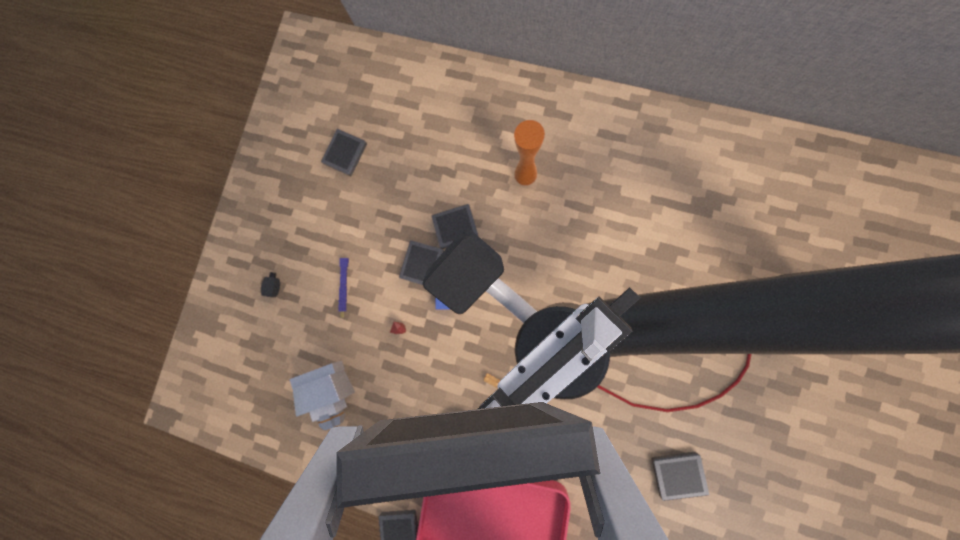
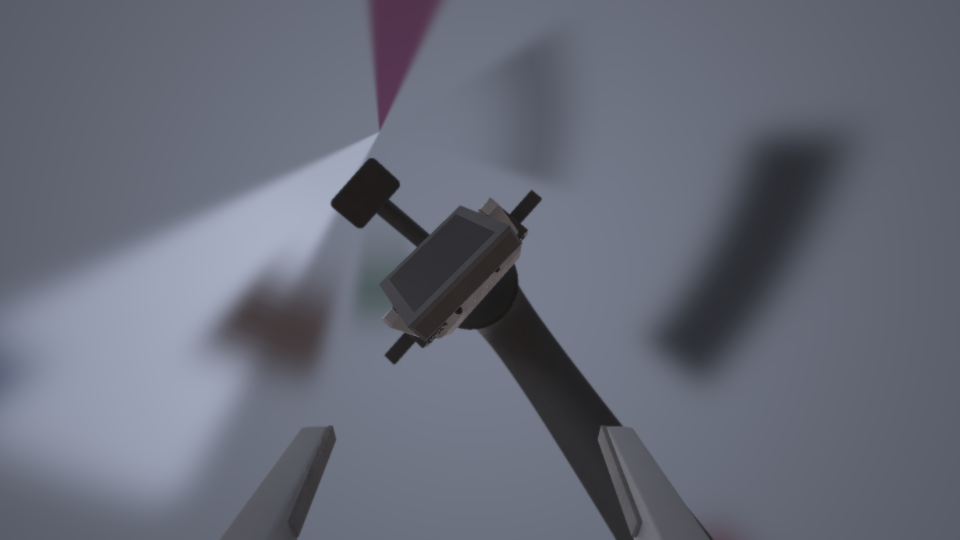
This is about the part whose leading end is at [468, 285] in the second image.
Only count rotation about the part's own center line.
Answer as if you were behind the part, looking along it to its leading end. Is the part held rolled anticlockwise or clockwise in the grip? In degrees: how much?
Anticlockwise, 6 degrees

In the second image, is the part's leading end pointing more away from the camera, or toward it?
Toward

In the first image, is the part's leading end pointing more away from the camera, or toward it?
Away
